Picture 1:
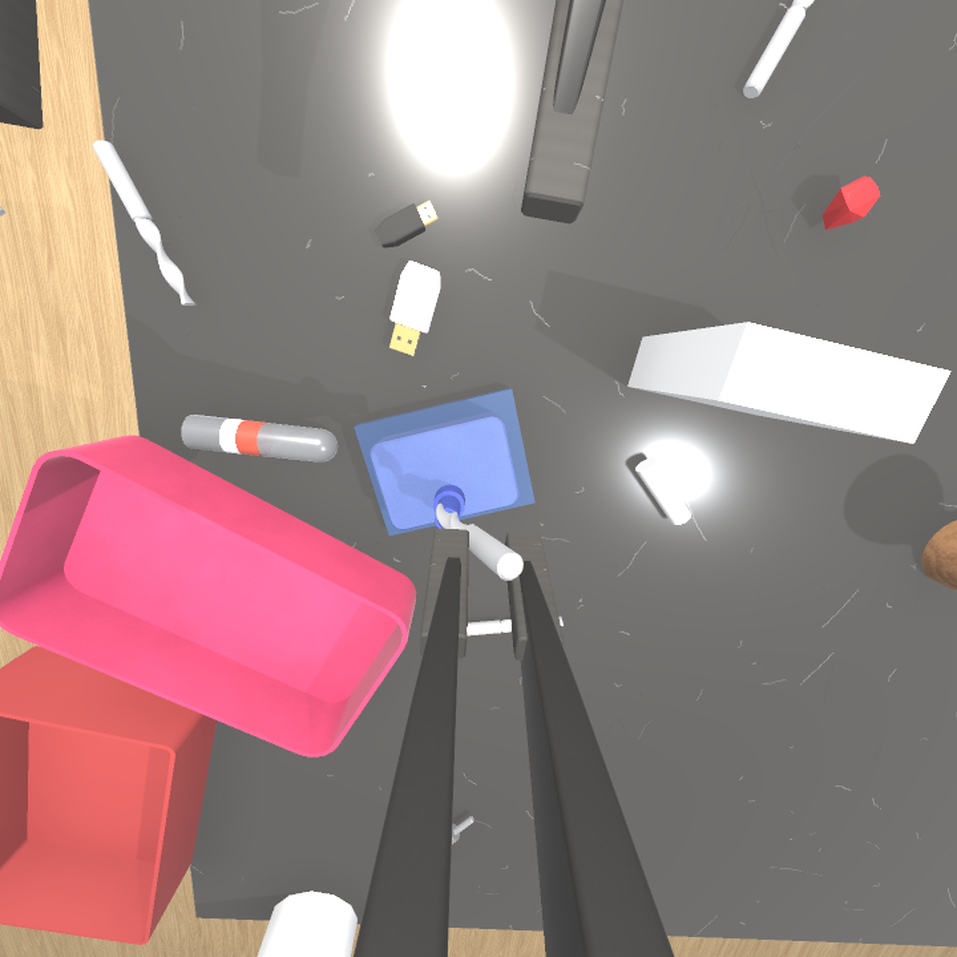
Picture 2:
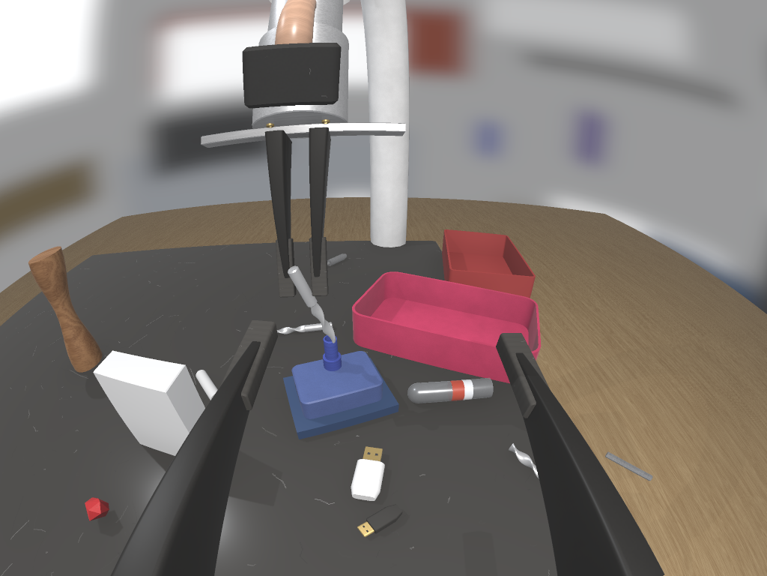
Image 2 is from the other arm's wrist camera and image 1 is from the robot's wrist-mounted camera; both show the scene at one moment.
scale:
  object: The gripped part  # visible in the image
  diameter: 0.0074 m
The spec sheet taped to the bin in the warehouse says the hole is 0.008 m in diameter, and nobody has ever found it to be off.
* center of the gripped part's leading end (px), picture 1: (440, 512)
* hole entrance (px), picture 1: (447, 520)
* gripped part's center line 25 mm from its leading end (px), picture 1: (459, 527)
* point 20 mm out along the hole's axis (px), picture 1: (444, 541)
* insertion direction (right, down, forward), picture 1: [-0.03, -0.28, 0.96]
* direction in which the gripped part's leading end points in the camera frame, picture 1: [-0.36, -0.13, 0.92]
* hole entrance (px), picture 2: (330, 338)
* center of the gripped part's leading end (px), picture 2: (333, 339)
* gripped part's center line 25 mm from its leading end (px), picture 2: (319, 316)
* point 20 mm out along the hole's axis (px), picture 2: (328, 315)
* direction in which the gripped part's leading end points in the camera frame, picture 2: [0.29, 0.74, 0.60]
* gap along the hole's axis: 2.1 mm
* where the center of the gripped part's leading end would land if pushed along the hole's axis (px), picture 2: (333, 341)
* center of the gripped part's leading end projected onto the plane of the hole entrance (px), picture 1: (440, 510)
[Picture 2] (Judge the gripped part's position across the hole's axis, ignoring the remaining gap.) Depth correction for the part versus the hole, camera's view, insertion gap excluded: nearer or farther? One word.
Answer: farther
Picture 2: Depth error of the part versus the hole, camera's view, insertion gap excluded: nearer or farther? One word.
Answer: nearer
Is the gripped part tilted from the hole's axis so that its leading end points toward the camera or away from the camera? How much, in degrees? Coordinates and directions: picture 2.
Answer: 7.7° away
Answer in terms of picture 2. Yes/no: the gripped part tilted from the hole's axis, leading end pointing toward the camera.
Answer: no
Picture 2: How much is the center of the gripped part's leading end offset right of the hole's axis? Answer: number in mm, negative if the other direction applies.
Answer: +2.7
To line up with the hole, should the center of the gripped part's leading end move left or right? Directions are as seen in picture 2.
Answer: left
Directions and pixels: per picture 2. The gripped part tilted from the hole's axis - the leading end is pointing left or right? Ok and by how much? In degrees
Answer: 19.6° right
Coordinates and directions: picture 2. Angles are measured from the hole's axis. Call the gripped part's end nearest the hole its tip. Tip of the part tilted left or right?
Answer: Right
